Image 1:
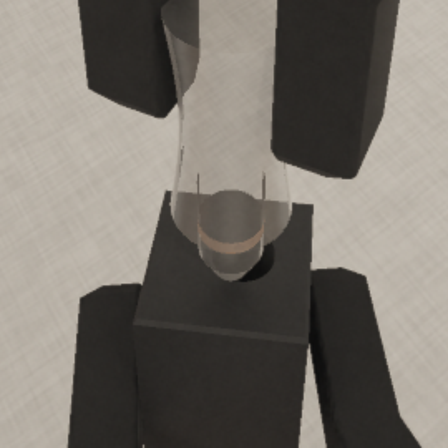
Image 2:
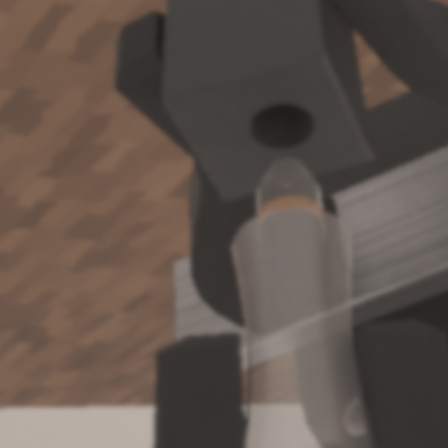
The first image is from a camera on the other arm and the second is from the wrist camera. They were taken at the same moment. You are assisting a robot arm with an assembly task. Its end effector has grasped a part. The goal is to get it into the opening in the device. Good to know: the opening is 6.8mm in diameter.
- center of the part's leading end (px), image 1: (230, 267)
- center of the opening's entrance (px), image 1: (243, 253)
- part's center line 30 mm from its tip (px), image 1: (232, 28)
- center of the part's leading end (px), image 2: (286, 168)
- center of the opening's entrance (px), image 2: (282, 126)
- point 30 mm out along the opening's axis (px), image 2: (303, 403)
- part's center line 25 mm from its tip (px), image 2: (304, 397)
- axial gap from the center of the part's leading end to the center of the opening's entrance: 0.23 cm
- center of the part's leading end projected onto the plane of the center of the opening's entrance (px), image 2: (285, 150)
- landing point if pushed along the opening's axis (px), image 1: (230, 282)
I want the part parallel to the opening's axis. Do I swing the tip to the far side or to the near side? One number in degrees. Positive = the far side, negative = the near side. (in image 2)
0
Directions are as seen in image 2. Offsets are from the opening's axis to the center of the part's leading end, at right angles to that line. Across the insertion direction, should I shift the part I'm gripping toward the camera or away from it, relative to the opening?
I should shift it toward the camera.
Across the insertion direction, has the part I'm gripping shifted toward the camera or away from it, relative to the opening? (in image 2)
It has shifted away from the camera.
